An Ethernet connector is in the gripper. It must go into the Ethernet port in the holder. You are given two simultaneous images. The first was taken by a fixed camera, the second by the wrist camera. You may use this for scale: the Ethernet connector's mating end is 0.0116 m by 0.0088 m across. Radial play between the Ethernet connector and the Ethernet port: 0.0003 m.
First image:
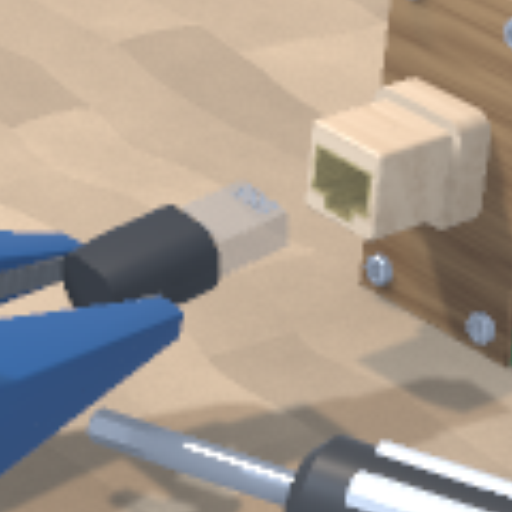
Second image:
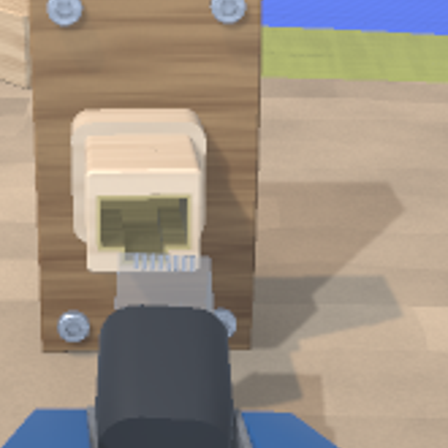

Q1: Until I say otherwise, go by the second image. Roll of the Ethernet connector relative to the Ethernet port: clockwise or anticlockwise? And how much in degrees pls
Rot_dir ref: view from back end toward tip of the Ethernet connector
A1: 3° clockwise

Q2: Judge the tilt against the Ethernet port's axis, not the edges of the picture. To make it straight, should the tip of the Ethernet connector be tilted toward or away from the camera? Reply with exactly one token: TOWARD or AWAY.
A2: AWAY

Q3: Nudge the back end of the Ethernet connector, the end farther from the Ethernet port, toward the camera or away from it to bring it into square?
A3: Toward the camera

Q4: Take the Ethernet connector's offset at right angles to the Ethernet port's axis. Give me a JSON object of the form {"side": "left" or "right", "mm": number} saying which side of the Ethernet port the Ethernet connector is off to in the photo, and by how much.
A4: {"side": "right", "mm": 1}

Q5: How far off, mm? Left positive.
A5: -1 mm
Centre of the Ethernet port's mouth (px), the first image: [341, 181]
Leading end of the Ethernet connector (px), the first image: [266, 211]
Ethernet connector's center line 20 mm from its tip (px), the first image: [166, 257]
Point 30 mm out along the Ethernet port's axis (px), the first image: [202, 227]
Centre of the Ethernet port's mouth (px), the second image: [144, 222]
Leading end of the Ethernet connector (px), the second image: [162, 274]
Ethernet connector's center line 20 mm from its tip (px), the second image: [163, 370]
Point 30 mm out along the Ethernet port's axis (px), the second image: [156, 317]
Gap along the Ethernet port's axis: 18 mm
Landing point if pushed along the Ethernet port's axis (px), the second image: [154, 222]
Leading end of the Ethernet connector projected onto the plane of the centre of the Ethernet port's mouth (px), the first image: [347, 184]
